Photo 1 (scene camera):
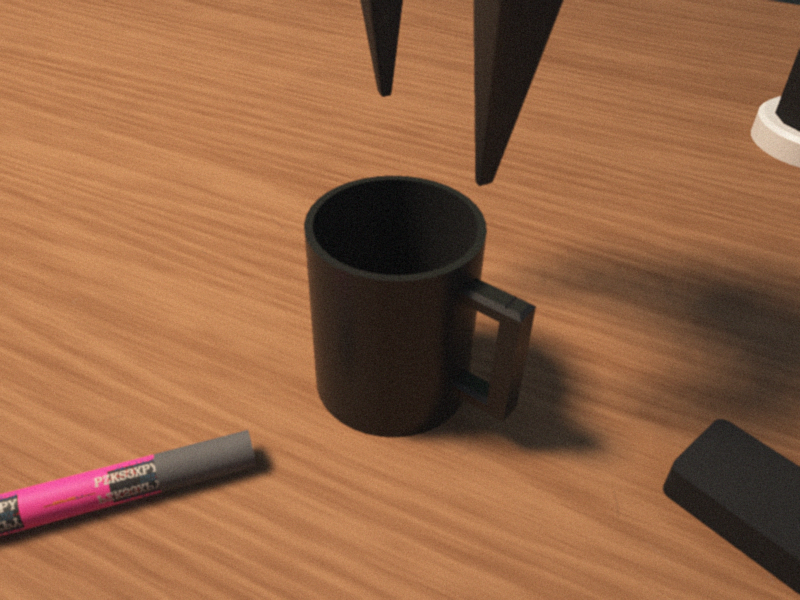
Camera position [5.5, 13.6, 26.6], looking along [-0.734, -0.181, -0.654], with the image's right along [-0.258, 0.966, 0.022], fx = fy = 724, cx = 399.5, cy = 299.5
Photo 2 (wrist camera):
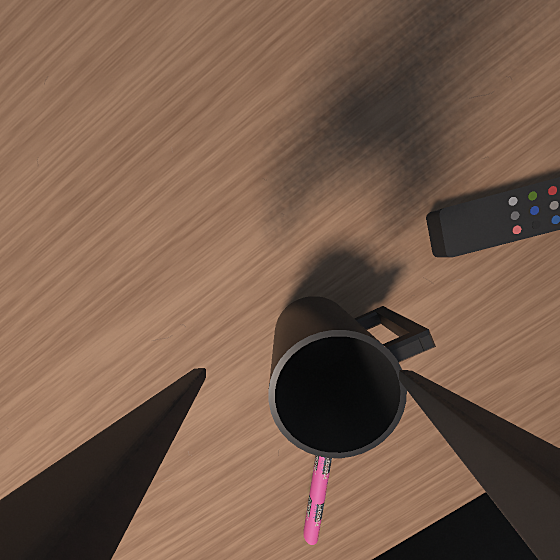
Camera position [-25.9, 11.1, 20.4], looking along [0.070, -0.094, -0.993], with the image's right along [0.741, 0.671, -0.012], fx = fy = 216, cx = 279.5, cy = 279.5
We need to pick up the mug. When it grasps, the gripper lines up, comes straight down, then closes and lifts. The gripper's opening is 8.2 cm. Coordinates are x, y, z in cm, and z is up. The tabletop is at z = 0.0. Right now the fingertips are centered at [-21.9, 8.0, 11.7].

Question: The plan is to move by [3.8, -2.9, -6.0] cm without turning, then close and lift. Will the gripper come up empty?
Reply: Yes
